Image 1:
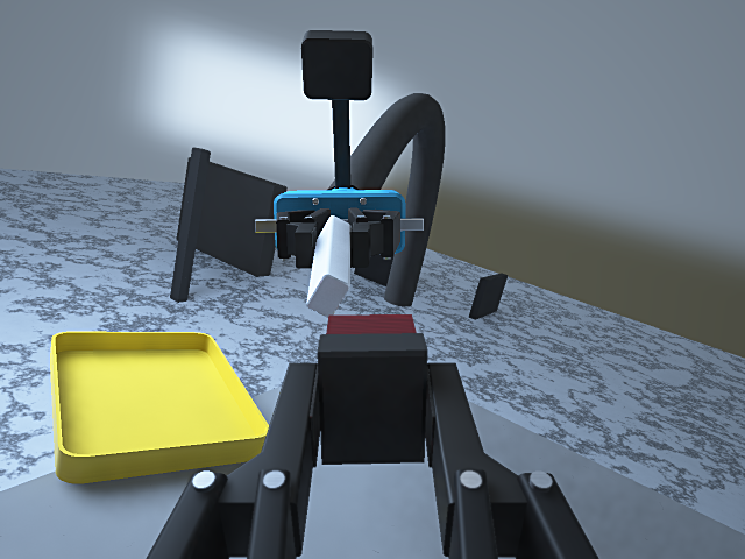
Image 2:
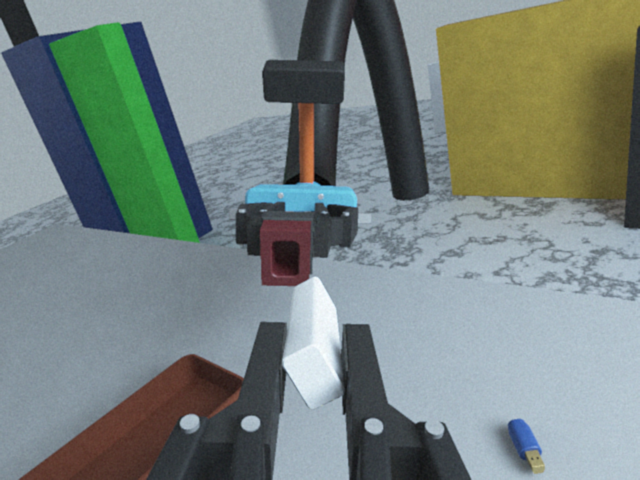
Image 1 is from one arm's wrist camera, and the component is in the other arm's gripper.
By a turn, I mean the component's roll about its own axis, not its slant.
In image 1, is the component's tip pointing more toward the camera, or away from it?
Toward

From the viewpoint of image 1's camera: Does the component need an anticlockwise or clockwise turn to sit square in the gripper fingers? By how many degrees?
Anticlockwise, 30°
